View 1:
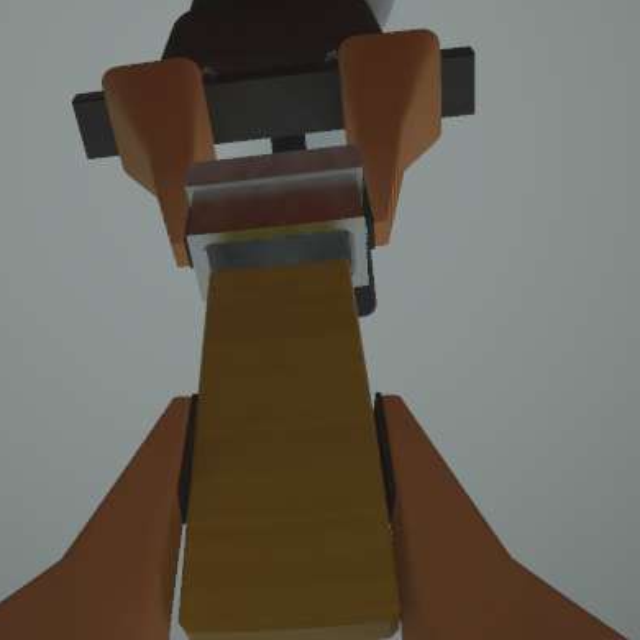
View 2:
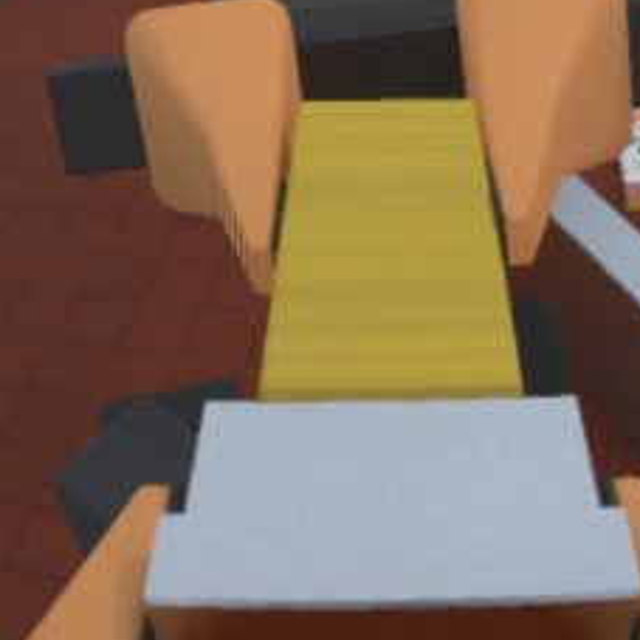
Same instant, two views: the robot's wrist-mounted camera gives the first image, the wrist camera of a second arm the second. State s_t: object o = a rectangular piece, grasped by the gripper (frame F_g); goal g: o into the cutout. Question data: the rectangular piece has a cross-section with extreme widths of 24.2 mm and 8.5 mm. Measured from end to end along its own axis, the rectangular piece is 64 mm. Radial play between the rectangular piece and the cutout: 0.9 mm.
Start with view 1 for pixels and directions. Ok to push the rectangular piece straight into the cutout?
Yes. It's lined up and straight, so push it straight in.

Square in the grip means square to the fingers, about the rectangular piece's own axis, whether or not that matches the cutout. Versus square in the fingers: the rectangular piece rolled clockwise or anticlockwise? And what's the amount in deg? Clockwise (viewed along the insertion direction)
6.0° anticlockwise
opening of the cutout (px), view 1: (280,262)
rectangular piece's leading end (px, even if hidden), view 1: (280,279)
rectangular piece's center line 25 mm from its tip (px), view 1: (284,386)
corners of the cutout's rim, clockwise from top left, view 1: (204,247), (349,231), (353,275), (214,290)
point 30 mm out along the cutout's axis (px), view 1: (283,387)
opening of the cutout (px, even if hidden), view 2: (391,469)
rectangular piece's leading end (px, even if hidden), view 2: (391,432)
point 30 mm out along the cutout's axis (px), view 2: (388,283)
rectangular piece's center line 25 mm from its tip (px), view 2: (389,282)
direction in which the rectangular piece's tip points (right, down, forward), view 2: [-0.01, 0.39, -0.92]
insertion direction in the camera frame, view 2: [0.00, 0.39, -0.92]
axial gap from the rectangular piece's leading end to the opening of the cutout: 5 mm
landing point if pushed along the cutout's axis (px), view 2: (391,467)
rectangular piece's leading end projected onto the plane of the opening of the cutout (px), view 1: (280,263)
